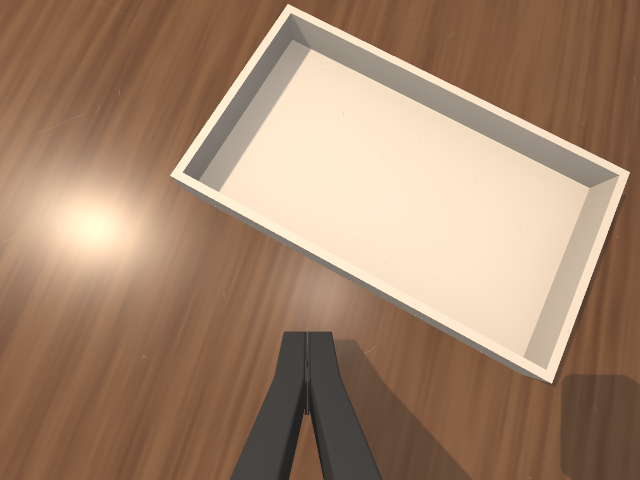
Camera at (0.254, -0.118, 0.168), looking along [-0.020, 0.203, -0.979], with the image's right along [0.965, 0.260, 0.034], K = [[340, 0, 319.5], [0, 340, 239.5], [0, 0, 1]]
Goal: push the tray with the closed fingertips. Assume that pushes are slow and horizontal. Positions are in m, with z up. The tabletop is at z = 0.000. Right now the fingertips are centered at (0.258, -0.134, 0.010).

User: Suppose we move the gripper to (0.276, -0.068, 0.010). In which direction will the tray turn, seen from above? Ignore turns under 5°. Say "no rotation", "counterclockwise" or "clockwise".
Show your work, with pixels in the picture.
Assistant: The push goes from (307, 348) to (380, 220).
In the picture, it goes mostly up.
The center of mass is at (397, 185). Projected to the push's height, it's at (400, 181).
The push's line passes through the center of mass.
Pushing up, through the center of mass, slides it with almost no turn.
Answer: no rotation
